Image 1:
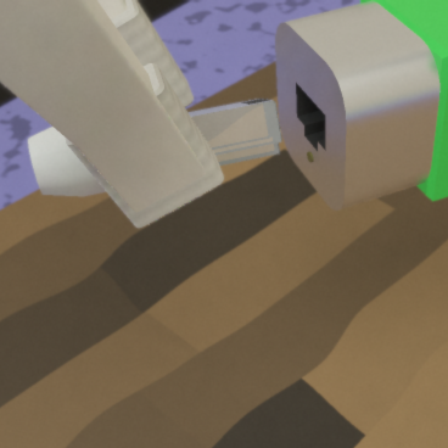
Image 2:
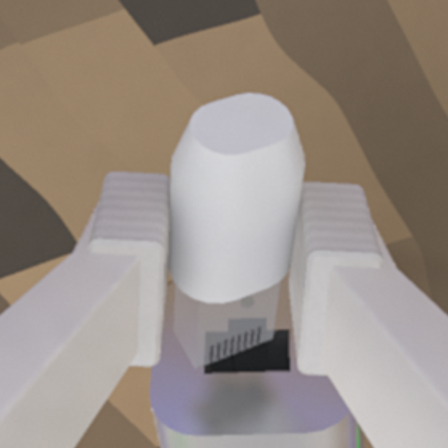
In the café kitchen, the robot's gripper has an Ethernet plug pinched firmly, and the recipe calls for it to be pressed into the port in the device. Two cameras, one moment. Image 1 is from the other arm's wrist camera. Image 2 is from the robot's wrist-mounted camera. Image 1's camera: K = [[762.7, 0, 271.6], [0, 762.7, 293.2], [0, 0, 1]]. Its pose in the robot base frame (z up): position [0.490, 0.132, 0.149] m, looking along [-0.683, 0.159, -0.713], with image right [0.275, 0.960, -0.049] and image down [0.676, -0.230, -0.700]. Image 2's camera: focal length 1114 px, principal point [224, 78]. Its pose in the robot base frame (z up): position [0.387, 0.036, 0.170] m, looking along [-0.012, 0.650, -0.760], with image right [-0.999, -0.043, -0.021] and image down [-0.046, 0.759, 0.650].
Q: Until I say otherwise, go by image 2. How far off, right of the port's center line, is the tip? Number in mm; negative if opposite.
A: -3.0
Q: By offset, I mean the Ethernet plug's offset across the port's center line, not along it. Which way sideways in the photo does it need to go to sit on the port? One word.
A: right
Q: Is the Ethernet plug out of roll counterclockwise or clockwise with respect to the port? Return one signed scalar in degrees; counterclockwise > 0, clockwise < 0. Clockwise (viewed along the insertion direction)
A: 28
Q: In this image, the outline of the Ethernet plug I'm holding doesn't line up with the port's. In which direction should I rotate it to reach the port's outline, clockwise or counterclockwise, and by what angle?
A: Clockwise, 28°.
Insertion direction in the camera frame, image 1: [0.92, -0.31, 0.24]
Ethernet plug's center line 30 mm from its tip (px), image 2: [236, 178]
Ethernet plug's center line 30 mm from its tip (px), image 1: [92, 154]
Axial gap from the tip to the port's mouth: 8.3 mm
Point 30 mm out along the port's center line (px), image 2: [230, 205]
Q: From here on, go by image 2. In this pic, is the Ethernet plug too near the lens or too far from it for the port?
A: Too near
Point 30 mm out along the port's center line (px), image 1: [145, 162]
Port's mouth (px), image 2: [247, 351]
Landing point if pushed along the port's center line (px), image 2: [227, 372]
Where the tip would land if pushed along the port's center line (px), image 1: [316, 106]
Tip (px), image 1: [271, 119]
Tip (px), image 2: [222, 335]
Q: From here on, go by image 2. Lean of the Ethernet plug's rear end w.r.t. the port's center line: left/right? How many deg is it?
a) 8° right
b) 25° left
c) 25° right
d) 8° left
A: a
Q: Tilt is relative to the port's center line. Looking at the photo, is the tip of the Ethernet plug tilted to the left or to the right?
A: To the left.
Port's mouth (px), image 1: [310, 116]
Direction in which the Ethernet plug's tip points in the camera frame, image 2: [-0.06, 0.76, 0.65]
